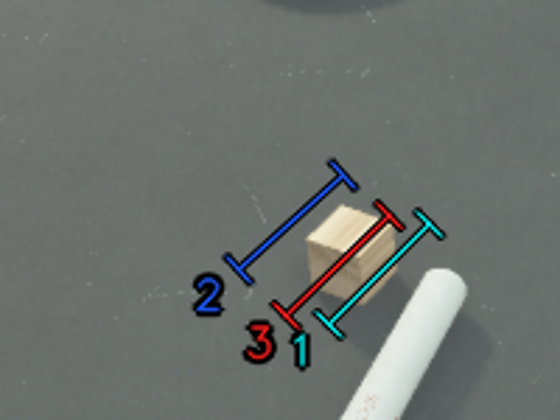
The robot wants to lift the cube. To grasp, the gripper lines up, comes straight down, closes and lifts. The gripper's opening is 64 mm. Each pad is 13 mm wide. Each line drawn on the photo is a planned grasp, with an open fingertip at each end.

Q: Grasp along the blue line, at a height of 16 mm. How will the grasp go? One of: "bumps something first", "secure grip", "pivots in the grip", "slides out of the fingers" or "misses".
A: misses
